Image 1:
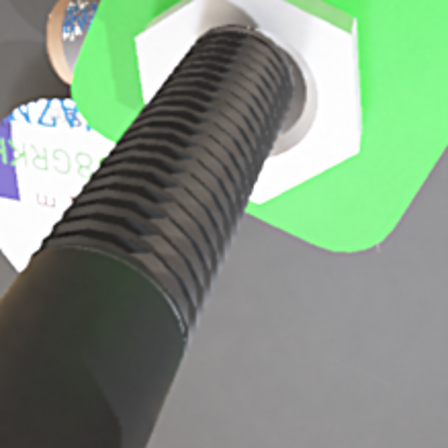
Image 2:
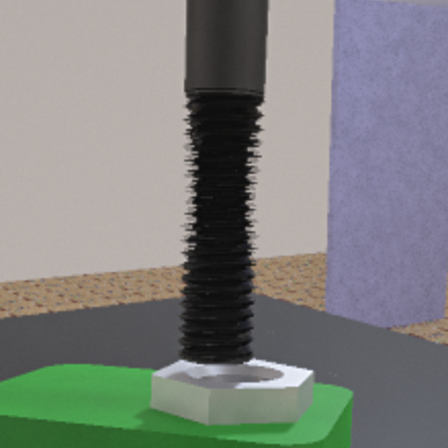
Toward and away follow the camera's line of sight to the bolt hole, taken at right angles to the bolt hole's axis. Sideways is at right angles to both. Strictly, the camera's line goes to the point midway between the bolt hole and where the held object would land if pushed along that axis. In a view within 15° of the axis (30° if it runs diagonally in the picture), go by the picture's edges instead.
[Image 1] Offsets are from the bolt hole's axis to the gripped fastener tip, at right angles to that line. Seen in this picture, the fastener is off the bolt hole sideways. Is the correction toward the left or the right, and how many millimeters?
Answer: Toward the right, 2.0 mm
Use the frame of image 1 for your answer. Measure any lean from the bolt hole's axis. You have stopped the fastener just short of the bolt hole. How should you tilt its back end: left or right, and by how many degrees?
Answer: Right, 2°
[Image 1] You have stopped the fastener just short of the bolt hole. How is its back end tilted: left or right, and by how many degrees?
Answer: Left, 2°
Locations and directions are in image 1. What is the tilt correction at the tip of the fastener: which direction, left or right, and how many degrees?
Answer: Left, 2°
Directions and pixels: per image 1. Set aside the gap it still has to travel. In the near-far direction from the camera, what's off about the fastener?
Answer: It's too near the camera.
